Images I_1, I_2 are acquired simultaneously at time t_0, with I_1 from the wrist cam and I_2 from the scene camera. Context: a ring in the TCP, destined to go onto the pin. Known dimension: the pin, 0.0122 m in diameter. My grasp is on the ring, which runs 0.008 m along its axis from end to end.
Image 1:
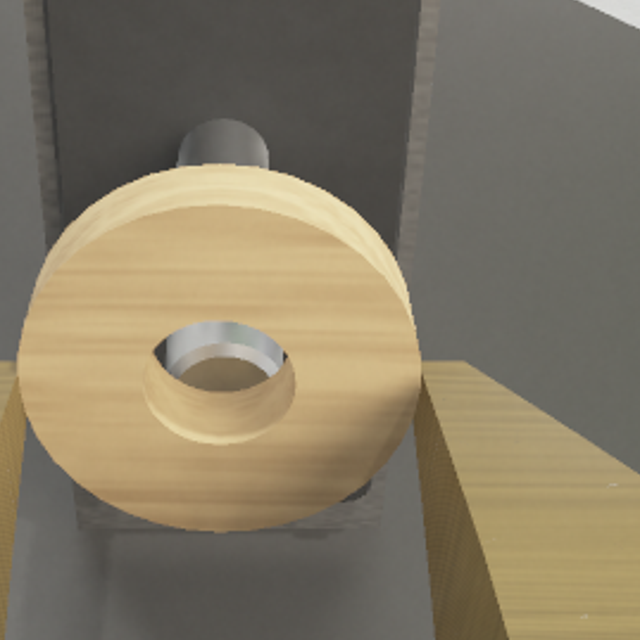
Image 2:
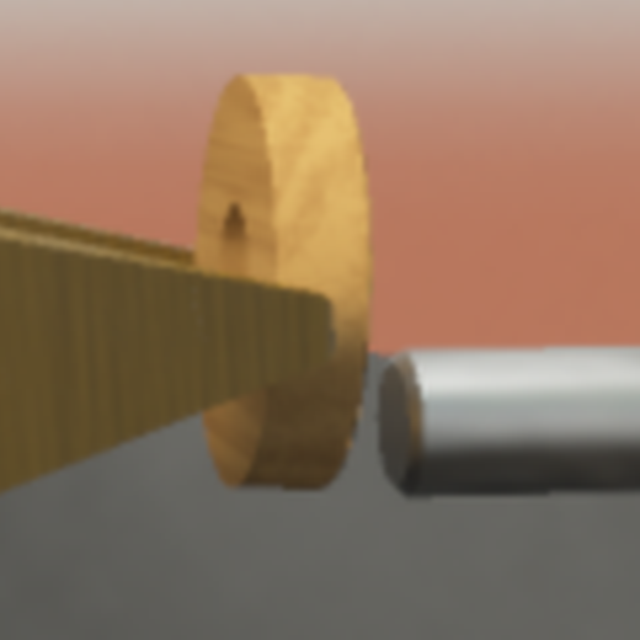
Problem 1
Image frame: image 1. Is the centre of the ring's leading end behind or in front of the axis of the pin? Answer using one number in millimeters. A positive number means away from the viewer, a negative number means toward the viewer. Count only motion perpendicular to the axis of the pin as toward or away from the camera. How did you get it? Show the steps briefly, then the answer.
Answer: Image 1: leading end at (220, 334), pin at (224, 397)
Image 2: leading end at (324, 282), pin at (393, 424)
Let g be the gap along the axis, d the offset away from image 1's camera, and s the offset to the right in image 1
s ≈ -0.3 mm
In image 1 it looks -5.6 mm out along the axis: 0.62 g + 0.78 d = -5.6
In image 2 it looks 5.2 mm out along the axis: 0.97 g + 0.03 d - 0.26 s = 5.2
Solving: g = 5.6 mm, d = -11.7 mm
Answer: -11.7
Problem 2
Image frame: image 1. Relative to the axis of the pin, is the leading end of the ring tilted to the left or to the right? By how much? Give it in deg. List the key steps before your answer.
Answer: Leading end at (220, 334)
10 mm back along its center line: (218, 401)
If it were straight, that would be at (221, 405)
The difference has a component of 2.8 px to the left
At about 12.14 px/mm, that's 2.8 / 12.14 = 0.2 mm
Its back end leans asin(0.2 / 10) = 1° that way, so its leading end points to the right
Answer: right, 1°
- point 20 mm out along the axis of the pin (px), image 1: (225, 541)
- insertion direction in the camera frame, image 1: [0.00, -0.70, 0.71]
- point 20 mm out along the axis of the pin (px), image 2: (155, 429)
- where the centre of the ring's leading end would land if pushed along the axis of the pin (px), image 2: (392, 281)
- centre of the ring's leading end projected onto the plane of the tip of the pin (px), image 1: (220, 299)
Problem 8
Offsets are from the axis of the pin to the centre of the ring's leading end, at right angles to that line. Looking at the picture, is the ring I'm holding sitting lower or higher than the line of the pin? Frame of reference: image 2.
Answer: higher
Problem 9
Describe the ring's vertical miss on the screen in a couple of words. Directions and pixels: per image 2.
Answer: Too far up
